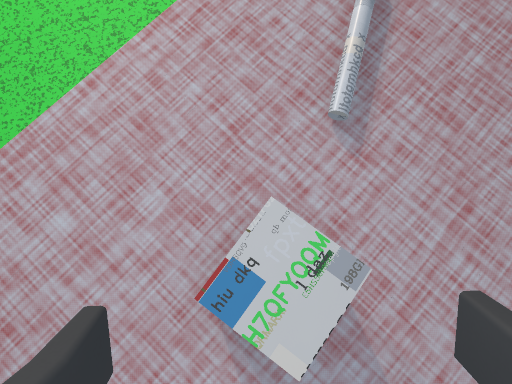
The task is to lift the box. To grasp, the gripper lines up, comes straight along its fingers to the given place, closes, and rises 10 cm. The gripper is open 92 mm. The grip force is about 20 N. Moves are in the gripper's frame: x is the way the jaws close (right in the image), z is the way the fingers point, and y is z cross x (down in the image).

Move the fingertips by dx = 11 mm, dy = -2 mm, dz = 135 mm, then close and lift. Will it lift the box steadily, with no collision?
No

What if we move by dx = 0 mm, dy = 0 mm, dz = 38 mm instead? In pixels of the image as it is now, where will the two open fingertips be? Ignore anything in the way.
[145, 279] and [399, 270]
